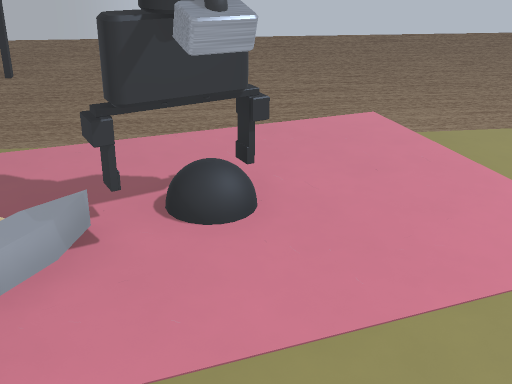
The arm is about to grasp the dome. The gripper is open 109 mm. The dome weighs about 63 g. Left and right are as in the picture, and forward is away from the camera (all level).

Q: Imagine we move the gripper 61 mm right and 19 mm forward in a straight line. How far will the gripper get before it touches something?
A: About 42 mm
